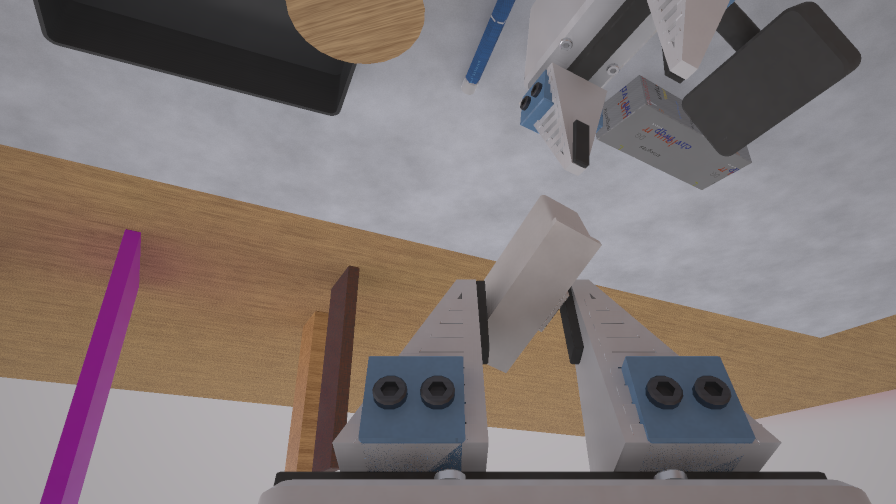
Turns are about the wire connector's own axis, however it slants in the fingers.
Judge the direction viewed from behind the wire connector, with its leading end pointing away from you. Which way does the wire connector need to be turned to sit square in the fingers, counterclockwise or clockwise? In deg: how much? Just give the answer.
counterclockwise, 29°

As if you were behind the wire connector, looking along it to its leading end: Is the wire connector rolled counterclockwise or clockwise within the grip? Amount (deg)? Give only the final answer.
clockwise, 29°

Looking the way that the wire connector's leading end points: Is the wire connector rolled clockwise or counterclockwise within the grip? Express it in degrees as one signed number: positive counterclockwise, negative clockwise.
-29

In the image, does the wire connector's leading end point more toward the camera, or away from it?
away
